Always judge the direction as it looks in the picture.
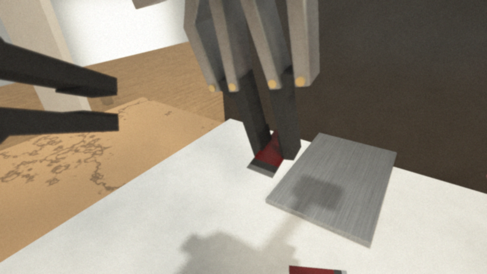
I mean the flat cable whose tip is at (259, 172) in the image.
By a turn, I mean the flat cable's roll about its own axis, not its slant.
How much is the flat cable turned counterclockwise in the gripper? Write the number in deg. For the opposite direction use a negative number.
-18.3
